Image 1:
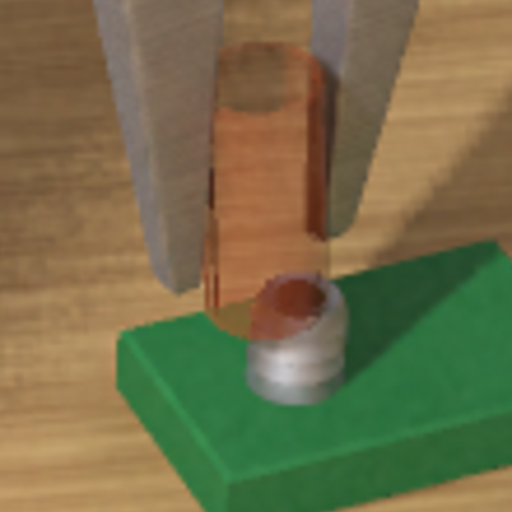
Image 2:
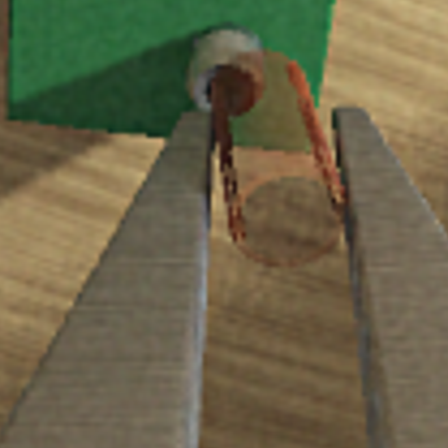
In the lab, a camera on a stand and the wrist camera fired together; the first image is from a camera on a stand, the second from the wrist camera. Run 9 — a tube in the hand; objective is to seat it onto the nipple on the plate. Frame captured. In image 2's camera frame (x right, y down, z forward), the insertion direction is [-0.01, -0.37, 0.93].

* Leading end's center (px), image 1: (266, 301)
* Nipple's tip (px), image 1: (301, 294)
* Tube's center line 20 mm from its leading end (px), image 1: (262, 187)
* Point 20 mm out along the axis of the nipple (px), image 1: (311, 174)
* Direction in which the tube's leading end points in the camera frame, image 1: [0.15, 0.70, 0.70]
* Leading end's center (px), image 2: (259, 93)
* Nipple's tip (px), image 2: (225, 92)
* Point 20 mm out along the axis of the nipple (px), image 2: (221, 152)
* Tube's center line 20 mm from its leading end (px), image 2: (273, 153)
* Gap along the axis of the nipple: 1.0 mm
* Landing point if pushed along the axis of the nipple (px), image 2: (259, 91)
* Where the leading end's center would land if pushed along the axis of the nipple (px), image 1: (266, 307)
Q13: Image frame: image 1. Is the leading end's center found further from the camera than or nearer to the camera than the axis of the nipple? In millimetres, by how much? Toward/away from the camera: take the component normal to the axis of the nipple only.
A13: Nearer, 3.4 mm
